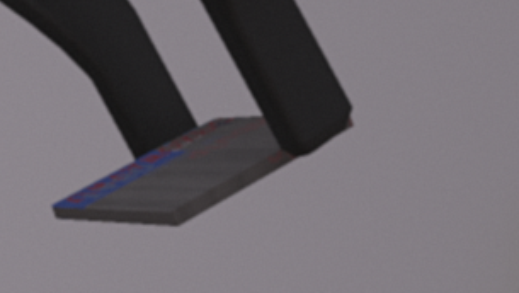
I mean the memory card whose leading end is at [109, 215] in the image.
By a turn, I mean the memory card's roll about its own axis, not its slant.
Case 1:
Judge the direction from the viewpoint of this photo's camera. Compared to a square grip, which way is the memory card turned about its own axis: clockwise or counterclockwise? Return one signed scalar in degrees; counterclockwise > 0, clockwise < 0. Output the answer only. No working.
-8
